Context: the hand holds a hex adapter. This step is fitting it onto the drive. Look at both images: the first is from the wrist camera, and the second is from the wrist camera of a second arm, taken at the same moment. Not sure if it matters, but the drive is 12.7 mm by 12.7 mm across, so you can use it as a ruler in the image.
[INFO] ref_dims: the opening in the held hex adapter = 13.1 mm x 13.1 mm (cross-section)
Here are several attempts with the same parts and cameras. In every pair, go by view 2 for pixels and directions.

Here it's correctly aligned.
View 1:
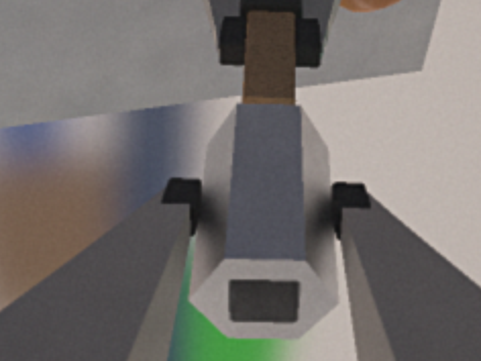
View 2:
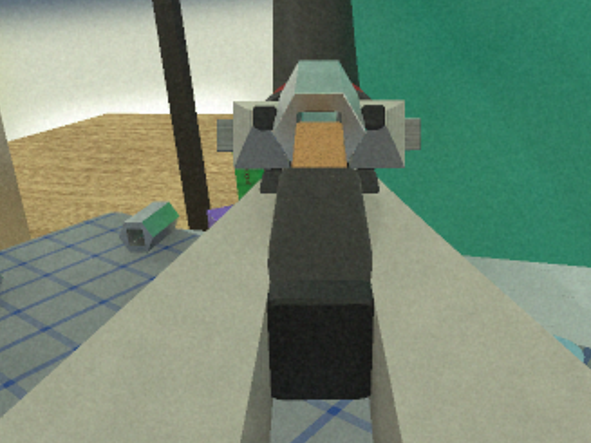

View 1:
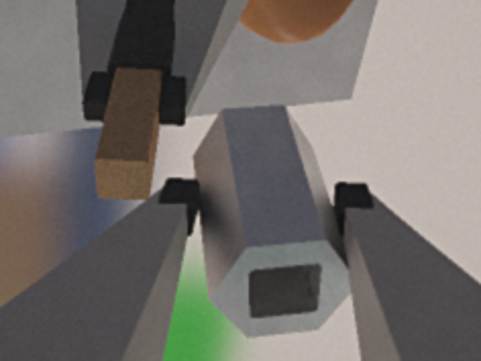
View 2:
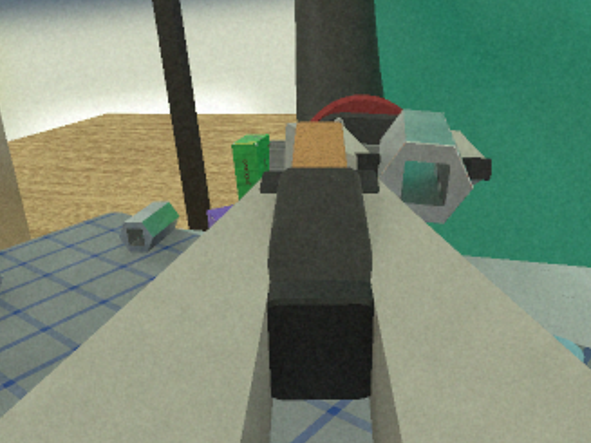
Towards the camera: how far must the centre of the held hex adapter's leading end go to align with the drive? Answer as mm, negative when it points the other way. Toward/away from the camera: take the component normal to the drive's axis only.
19.8

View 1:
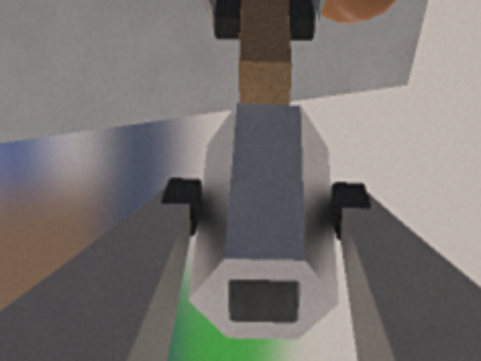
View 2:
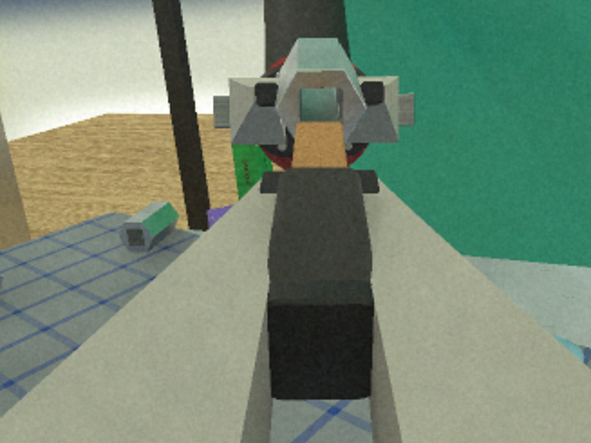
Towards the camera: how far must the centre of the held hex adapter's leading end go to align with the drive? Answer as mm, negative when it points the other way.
-5.0

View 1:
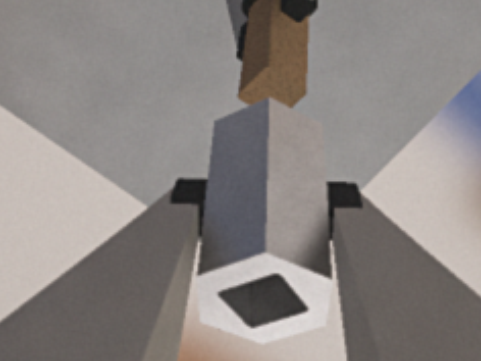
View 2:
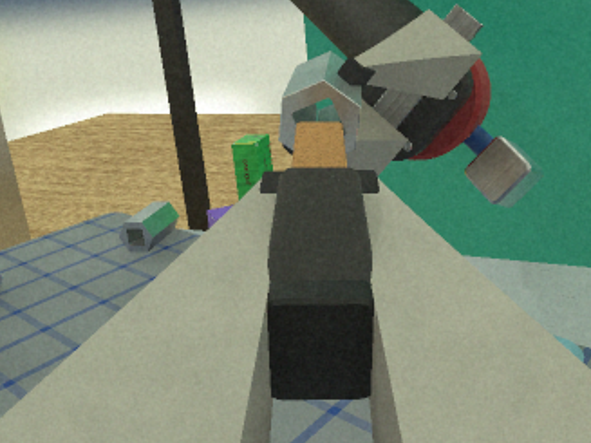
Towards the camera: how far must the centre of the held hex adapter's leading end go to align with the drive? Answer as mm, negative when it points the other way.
-0.1
